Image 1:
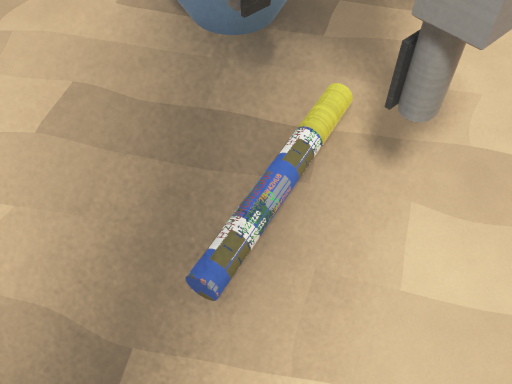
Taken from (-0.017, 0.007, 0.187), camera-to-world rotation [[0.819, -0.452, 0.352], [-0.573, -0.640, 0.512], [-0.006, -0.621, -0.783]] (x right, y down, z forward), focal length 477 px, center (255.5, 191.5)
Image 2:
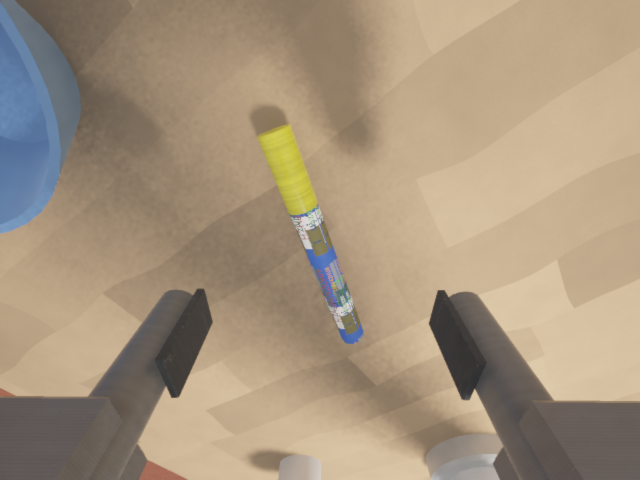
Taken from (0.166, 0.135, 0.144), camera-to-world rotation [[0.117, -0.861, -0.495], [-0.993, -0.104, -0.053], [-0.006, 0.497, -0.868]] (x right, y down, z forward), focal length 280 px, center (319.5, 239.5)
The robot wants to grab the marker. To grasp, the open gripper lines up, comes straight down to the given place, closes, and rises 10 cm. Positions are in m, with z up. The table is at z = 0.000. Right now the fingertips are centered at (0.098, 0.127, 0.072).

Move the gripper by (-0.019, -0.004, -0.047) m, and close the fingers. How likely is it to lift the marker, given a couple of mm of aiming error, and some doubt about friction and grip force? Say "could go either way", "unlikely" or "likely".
unlikely

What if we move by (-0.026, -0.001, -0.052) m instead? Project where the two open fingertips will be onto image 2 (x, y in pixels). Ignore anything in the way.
(247, 274) and (386, 275)

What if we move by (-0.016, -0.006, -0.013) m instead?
(237, 314) and (423, 315)

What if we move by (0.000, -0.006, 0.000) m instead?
(228, 307) and (450, 308)
